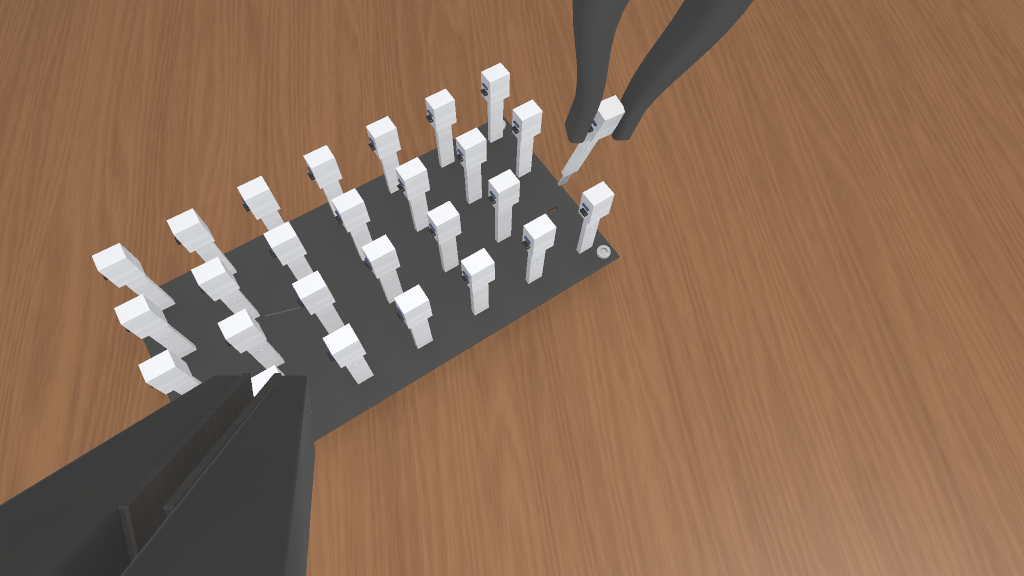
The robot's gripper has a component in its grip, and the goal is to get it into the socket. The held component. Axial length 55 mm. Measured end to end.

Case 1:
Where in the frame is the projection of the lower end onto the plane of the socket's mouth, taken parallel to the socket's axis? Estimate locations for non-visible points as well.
(556, 215)

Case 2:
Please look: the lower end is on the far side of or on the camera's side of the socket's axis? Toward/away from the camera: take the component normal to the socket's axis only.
Camera's side

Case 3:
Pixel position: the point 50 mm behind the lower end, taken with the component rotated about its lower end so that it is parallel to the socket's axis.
(574, 103)

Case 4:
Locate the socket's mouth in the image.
(552, 209)

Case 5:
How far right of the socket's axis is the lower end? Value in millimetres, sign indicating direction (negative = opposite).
+2

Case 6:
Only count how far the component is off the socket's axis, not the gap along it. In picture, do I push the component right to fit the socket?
No

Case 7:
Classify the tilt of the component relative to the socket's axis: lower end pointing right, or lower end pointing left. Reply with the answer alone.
Left

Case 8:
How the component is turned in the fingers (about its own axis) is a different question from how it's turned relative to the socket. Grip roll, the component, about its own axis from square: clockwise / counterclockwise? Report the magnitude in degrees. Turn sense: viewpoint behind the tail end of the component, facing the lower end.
Hard to tell from this view: somewhere between 5 degrees counterclockwise and 37 degrees counterclockwise. I'd look again from closer, or from another side.

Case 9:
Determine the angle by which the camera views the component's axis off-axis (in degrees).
35 degrees

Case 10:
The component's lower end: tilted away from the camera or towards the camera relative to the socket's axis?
Away

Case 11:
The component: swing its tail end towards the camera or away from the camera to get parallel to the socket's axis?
Away

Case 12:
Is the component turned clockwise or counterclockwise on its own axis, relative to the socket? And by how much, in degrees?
Can't tell exactly from this view: probably between 13 degrees clockwise and 20 degrees counterclockwise. A closer look or another angle would help.

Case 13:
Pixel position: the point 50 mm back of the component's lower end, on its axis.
(605, 115)

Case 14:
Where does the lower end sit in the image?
(561, 183)

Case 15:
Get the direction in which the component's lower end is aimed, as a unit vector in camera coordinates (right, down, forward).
[-0.25, 0.34, 0.91]
